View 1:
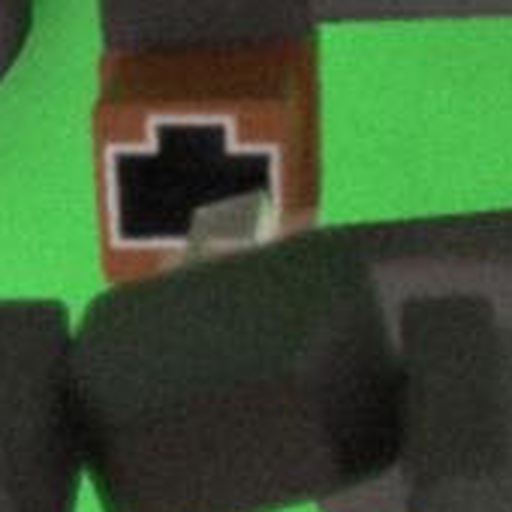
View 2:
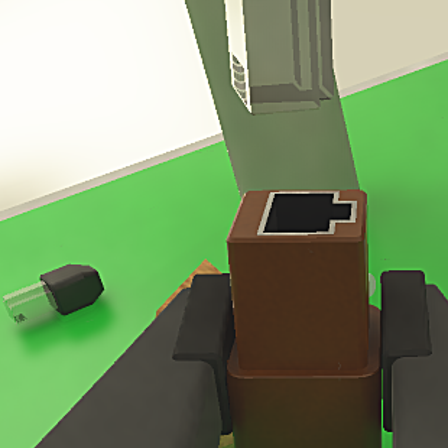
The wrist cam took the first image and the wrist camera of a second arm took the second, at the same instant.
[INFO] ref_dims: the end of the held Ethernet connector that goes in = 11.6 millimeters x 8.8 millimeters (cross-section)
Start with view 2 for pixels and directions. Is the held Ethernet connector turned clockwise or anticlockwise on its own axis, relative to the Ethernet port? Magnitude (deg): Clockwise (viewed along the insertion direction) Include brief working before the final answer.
Across its leading end, its midline runs from (230, 102) to (317, 94)
Matched to the Ethernet port, that would run from (230, 98) to (318, 97)
So it's rolled about 17° anticlockwise
Answer: Anticlockwise, 17°

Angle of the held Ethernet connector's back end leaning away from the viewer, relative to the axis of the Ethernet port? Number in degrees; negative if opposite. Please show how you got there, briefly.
If it were straight, the held Ethernet connector would be seen about 76° from end-on
It's seen about 76° from end-on
Its back end leans 76 - 76 = 0°
Answer: 0

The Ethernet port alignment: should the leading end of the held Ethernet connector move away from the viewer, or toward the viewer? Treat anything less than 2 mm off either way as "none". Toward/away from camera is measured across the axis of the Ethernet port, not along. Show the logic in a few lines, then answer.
View 2: leading end at (274, 98), Ethernet port at (300, 212)
View 1: leading end at (255, 271), Ethernet port at (194, 196)
Let g be the gap along the axis, d the offset away from view 2's camera, and s the offset to the right in view 2
s ≈ -2.0 mm
In view 2 it looks 11.3 mm out along the axis: 0.93 g + 0.36 d = 11.3
In view 1 it looks 5.6 mm across the axis (right is positive): -0.91 d - 0.42 s = 5.6
Solving: g = 14.2 mm, d = -5.2 mm
Answer: Away

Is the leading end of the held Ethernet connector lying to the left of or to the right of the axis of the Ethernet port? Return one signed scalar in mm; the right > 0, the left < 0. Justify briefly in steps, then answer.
Leading end at (274, 98), Ethernet port at (300, 212)
Gap along the axis ≈ 14.2 mm
Pushed straight in, it lands at (283, 231)
Its miss has a component of 18.1 px to the left
Scale that way ≈ 9.16 px/mm
Offset = 18.1 / 9.16 = 2.0 mm
Answer: -2.0

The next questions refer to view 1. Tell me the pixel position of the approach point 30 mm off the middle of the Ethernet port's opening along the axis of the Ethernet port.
(154, 331)

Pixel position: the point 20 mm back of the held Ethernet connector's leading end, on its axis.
(238, 375)

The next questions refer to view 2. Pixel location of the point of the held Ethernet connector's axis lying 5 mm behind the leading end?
(270, 46)

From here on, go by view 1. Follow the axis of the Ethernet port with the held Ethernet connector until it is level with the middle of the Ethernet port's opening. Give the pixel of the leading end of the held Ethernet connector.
(265, 213)
